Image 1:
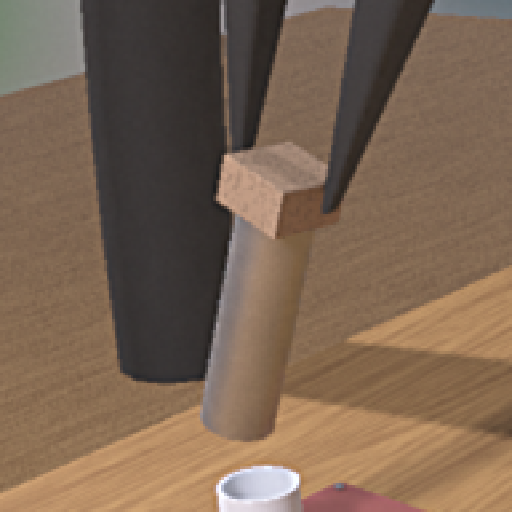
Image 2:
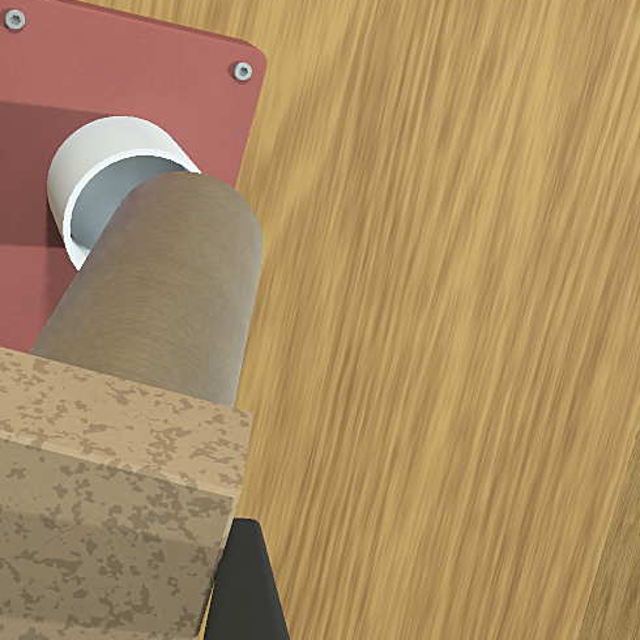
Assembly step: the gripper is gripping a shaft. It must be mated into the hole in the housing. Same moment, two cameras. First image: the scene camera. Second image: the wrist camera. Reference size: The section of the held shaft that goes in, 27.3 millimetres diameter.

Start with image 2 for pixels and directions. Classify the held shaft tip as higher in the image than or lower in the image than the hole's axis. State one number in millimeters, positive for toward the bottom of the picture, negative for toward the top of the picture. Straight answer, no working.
-3.8
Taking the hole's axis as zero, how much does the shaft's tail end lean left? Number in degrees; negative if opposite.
+19
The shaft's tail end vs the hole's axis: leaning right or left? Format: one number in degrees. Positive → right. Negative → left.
-19
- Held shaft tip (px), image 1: (237, 420)
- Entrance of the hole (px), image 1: (258, 484)
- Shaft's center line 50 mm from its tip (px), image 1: (260, 299)
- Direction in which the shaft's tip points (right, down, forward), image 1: [-0.18, 0.84, 0.52]
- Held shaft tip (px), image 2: (185, 246)
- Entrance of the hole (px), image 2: (142, 223)
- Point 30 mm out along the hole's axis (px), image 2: (173, 275)
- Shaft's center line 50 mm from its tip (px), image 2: (139, 365)
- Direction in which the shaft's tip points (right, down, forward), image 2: [-0.01, -0.25, 0.97]
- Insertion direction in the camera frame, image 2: [-0.34, -0.24, 0.91]
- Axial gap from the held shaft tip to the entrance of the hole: 26.5 mm
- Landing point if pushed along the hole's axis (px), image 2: (156, 203)
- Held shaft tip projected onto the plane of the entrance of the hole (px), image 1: (245, 487)
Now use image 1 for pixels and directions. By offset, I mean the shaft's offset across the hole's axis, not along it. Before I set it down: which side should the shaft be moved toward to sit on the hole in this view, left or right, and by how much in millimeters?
Right, 4.7 millimeters
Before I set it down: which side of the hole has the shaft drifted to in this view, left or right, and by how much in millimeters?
Left, 4.7 millimeters
